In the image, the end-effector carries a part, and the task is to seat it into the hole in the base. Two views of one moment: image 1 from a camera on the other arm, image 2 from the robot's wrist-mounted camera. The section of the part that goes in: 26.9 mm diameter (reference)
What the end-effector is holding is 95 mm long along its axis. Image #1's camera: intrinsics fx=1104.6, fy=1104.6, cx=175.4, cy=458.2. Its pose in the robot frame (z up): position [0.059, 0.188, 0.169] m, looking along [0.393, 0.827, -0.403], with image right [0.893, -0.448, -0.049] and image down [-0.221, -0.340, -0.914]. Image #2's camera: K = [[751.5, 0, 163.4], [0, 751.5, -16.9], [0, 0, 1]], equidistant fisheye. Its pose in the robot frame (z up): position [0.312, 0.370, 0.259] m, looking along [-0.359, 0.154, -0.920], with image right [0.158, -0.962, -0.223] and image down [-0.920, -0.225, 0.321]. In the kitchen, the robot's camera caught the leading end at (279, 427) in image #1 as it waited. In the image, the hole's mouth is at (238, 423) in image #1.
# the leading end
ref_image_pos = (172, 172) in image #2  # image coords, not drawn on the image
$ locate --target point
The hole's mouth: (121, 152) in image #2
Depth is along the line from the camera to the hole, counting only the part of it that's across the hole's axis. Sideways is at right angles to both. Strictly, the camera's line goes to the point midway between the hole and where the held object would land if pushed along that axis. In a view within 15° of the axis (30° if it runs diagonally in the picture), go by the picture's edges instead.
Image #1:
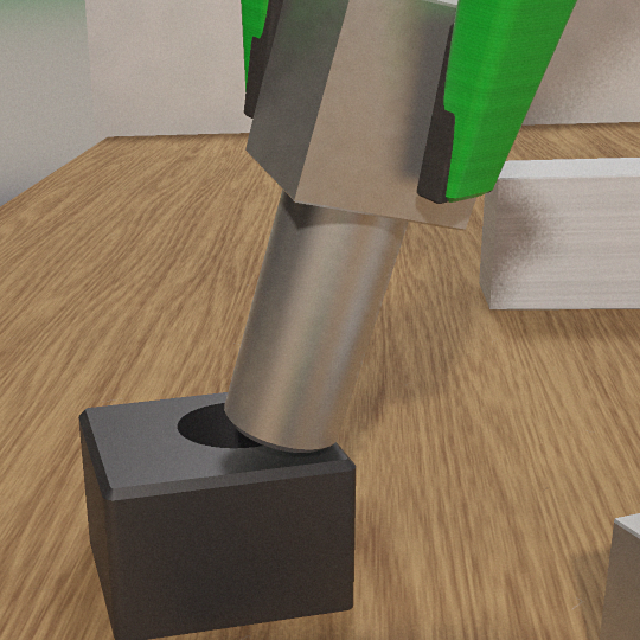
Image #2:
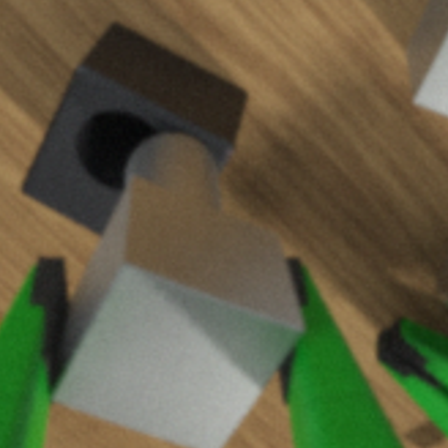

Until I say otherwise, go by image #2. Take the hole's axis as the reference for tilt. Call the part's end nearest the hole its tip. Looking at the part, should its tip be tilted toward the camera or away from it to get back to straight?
toward
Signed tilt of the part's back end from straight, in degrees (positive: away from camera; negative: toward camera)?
-14°
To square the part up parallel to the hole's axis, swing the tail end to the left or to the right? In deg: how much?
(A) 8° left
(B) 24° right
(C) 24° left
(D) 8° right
A
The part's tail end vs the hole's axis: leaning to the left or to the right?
Right
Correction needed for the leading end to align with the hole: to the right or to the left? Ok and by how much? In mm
17 mm left
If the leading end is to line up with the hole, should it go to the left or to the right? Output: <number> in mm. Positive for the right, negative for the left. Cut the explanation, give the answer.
-17
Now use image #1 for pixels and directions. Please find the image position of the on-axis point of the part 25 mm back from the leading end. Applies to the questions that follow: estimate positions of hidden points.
(308, 327)
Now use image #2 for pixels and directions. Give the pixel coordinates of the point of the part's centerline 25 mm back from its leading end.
(172, 208)
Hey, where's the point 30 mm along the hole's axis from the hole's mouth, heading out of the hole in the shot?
(91, 207)
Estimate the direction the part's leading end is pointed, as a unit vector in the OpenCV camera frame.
[0.01, -0.16, 0.99]
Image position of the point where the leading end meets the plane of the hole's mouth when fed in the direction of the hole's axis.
(175, 164)
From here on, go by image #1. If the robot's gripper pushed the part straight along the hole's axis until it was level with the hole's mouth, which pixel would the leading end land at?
(279, 446)
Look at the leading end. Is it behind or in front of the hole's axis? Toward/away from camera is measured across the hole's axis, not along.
In front
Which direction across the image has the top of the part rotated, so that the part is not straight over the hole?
Right
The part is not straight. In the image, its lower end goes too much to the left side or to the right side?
left
